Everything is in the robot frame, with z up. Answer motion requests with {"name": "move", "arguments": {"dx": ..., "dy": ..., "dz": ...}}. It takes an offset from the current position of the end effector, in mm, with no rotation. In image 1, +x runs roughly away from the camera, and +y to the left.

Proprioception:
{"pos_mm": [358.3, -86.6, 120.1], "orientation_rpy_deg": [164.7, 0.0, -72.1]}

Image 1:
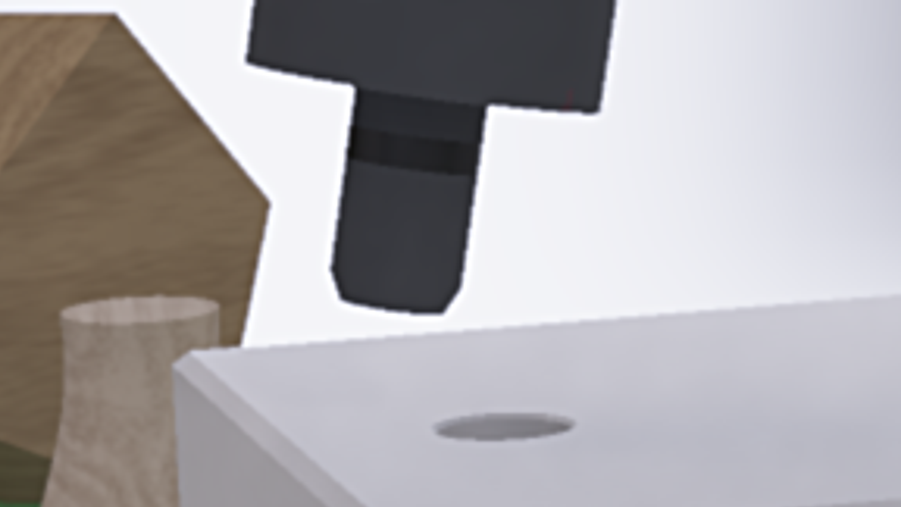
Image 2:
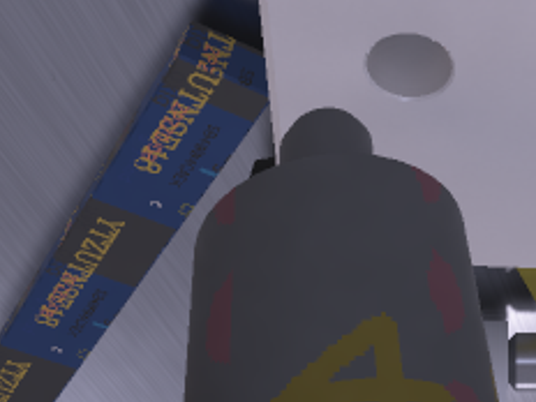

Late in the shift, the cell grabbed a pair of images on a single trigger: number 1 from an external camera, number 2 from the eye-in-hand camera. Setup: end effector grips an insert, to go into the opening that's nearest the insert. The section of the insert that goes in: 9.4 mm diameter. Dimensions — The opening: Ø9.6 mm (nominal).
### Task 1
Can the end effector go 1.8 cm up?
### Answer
{"name": "move", "arguments": {"dx": 0.0, "dy": 0.0, "dz": 18.0}}
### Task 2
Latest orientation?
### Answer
[164.7, 0.0, -72.1]
